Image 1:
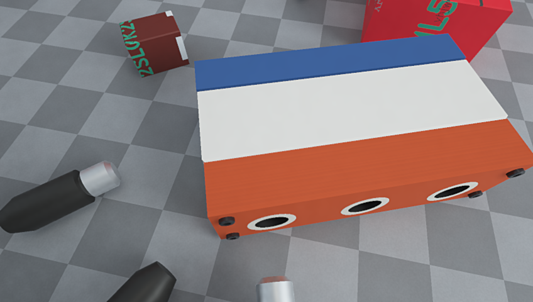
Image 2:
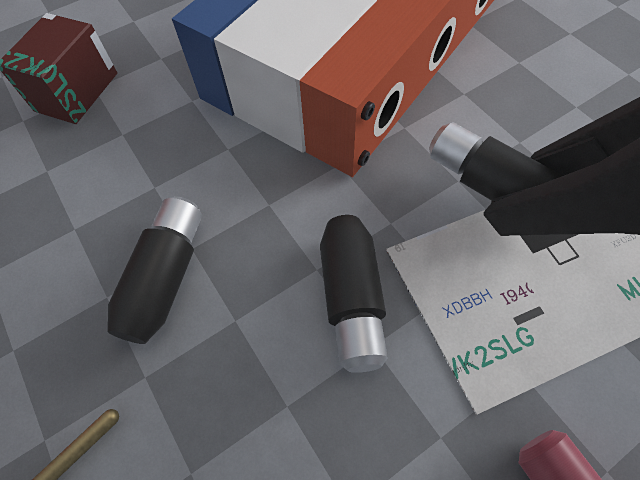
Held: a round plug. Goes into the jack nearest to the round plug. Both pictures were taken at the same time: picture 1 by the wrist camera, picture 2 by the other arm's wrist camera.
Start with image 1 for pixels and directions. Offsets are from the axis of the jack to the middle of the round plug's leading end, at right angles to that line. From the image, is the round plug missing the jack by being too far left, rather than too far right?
Yes
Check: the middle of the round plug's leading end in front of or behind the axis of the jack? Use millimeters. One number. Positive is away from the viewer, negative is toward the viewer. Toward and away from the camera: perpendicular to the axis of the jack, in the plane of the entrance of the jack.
-1.7
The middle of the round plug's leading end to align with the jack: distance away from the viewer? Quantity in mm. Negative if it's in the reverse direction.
1.7
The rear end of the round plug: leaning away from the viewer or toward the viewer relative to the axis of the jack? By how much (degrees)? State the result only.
0°
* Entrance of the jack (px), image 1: (271, 222)
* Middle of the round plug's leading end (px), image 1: (273, 277)
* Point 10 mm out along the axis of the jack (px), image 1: (276, 248)
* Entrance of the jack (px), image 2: (388, 109)
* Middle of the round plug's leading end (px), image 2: (437, 137)
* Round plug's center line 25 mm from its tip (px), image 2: (507, 177)
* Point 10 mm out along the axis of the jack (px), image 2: (414, 122)
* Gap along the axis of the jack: 19.7 mm
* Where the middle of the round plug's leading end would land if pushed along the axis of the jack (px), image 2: (384, 112)
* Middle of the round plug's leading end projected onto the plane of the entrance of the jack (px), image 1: (264, 222)
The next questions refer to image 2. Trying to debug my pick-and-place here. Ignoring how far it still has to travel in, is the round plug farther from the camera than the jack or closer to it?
Closer
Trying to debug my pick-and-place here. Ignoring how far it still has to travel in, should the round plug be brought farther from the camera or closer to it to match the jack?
Farther
